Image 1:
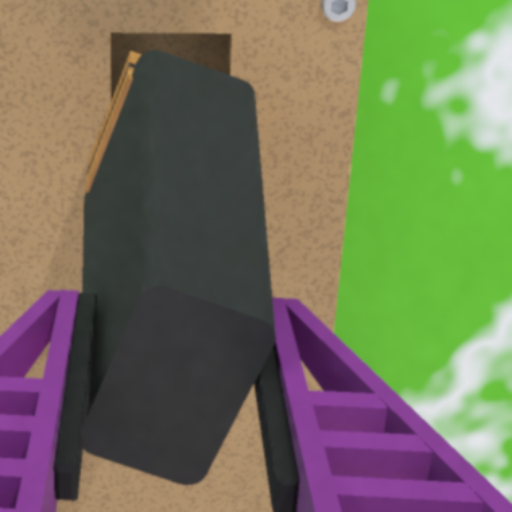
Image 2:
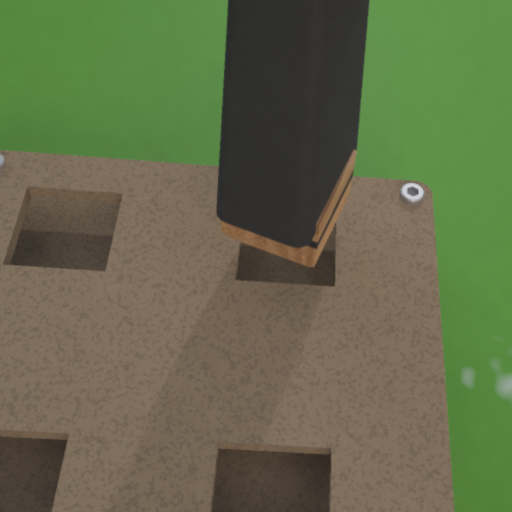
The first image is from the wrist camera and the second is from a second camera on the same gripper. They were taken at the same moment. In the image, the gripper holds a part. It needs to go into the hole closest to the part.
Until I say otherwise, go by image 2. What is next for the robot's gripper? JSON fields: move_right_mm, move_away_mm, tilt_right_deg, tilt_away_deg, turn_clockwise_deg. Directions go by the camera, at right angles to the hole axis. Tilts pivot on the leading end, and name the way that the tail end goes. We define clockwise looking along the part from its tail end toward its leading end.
{"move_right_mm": 0.7, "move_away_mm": 1.7, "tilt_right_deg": 0, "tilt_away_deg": 0, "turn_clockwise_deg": -20}
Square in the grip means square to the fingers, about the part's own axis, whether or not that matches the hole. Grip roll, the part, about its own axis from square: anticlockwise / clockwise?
Clockwise
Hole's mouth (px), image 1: (169, 89)
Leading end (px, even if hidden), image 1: (166, 117)
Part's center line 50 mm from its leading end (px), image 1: (170, 257)
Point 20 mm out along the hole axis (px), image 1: (171, 129)
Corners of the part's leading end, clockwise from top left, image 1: (136, 56), (232, 90), (194, 176), (102, 144)
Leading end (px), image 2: (286, 222)
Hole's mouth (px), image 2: (287, 243)
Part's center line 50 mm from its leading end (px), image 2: (299, 41)
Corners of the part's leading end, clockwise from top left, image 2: (265, 180), (338, 207), (308, 267), (231, 238)
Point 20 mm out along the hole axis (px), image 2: (292, 188)
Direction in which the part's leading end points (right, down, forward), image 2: [-0.08, 0.55, 0.83]
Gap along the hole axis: 10.2 mm
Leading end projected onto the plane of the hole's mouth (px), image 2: (284, 248)
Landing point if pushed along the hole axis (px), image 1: (165, 97)
